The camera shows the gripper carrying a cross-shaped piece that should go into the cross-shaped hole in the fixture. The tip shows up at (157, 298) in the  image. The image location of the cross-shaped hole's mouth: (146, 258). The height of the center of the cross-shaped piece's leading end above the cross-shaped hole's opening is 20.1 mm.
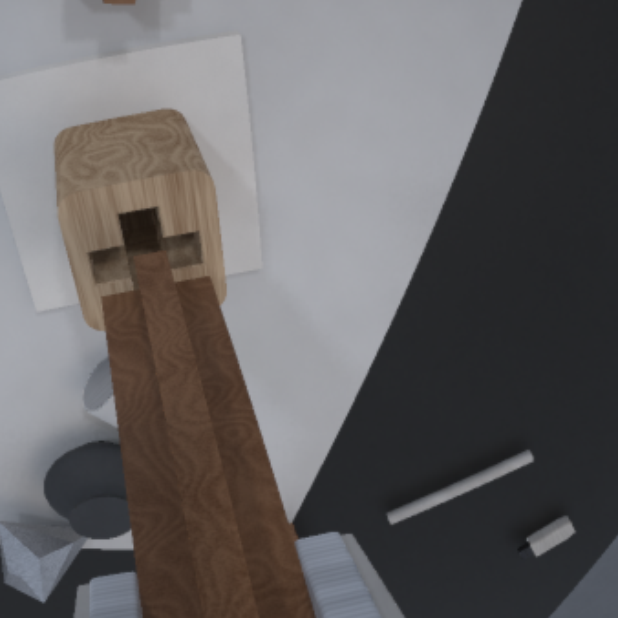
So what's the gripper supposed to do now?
It's lined up and straight, so push it straight in.
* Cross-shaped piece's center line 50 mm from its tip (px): (187, 429)
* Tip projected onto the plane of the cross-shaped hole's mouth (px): (148, 259)
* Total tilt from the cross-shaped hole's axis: 0 deg
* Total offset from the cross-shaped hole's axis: 0.5 mm
